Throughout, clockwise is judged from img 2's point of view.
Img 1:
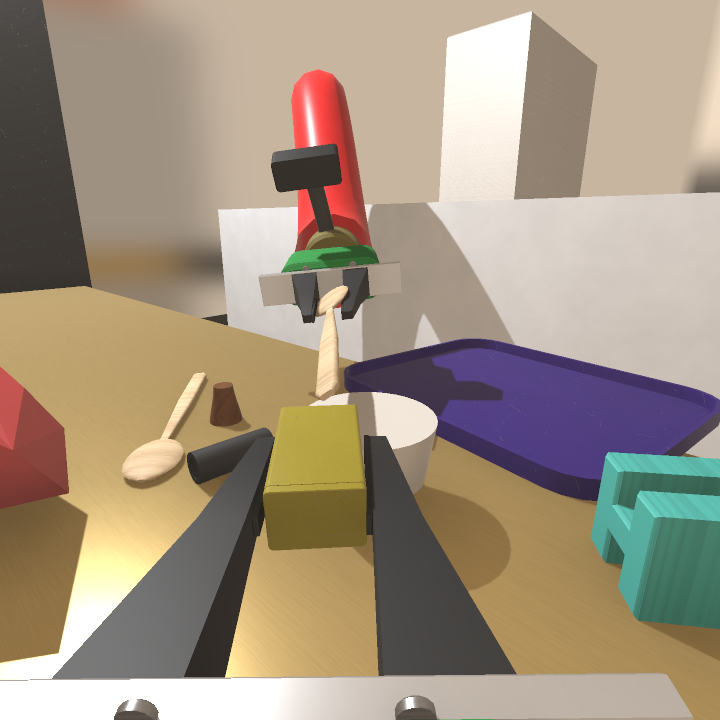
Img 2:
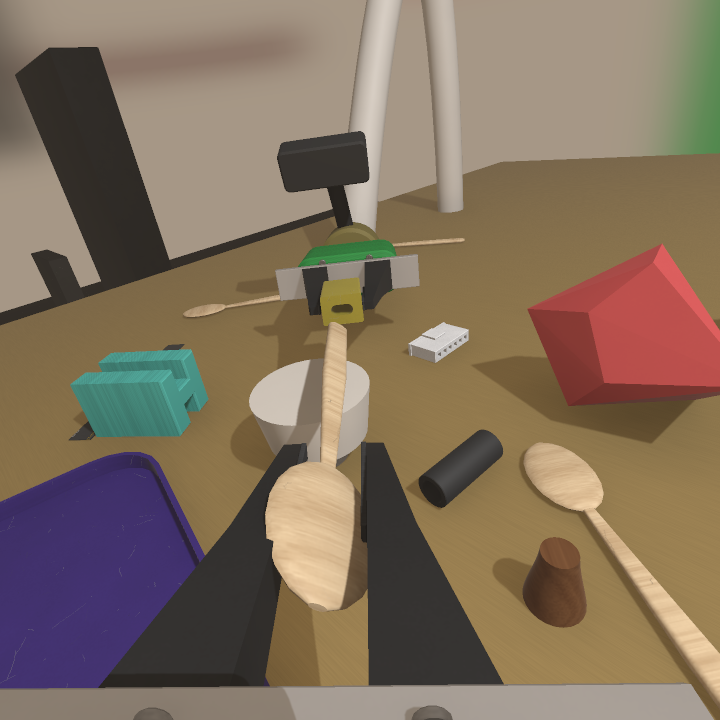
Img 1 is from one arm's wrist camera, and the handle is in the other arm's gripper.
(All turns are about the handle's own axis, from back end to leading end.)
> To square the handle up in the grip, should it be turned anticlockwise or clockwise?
Anticlockwise
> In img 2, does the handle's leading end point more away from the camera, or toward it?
Away
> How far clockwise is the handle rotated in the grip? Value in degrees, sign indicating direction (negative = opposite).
31
